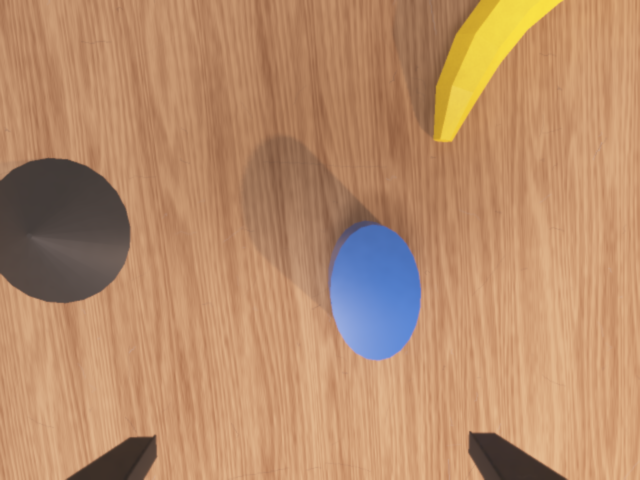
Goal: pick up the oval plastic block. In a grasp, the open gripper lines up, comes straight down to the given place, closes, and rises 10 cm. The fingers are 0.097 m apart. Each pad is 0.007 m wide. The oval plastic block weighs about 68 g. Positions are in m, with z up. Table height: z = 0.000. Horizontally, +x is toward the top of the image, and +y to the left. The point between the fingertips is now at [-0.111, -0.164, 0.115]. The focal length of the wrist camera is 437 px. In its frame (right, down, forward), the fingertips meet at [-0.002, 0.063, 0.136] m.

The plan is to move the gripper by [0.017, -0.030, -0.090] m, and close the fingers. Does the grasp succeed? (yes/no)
yes

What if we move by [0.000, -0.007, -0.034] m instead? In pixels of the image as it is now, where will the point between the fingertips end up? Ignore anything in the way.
[330, 394]
